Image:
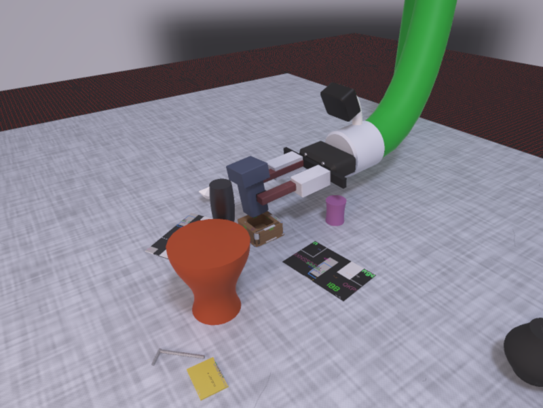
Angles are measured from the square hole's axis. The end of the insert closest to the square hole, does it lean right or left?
It leans right.
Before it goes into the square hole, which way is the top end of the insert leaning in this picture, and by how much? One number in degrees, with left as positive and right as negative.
8°
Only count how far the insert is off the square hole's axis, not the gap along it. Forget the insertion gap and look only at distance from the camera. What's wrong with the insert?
Too far from the camera.
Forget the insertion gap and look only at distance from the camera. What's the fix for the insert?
Move it toward the camera.
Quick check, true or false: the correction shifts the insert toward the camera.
True
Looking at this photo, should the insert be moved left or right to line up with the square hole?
It should be moved right.
